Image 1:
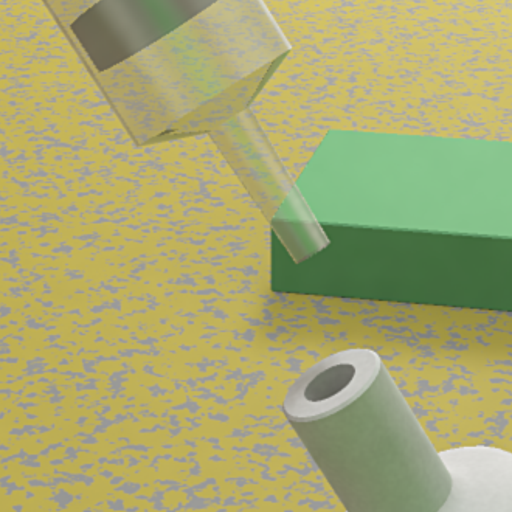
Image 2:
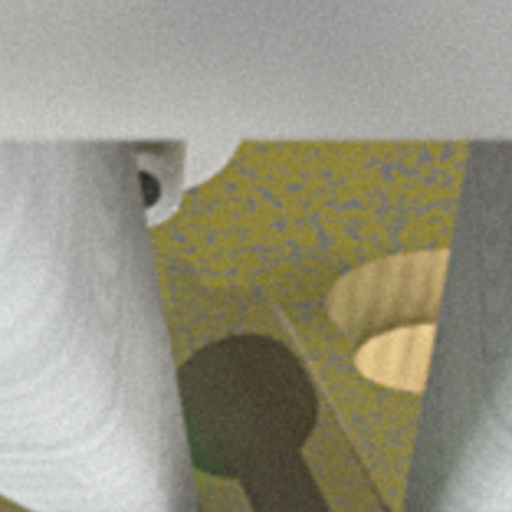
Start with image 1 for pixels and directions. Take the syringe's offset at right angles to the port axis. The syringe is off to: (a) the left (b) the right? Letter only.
b
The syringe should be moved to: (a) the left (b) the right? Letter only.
a
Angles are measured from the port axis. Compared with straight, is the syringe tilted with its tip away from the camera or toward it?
It's tilted with its tip toward the camera.
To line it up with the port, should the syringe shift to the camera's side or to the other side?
the camera's side
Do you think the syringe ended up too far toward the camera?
No
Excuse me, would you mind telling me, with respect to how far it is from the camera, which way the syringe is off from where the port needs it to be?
Too far from the camera
